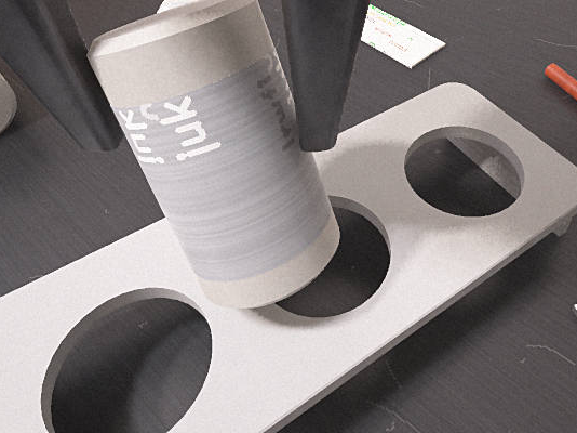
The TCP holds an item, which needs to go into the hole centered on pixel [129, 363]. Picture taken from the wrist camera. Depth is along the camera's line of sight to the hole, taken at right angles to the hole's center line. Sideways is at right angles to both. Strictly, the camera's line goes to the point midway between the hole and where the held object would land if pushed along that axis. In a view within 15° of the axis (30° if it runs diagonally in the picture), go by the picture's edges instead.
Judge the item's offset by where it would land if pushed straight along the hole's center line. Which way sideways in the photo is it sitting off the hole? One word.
right
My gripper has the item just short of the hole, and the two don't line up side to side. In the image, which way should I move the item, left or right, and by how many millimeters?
Left, 34.0 mm
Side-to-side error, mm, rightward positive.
34.0 mm
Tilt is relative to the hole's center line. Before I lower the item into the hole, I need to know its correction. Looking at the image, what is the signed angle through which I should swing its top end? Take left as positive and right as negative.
-1.9°
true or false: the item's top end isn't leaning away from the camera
false
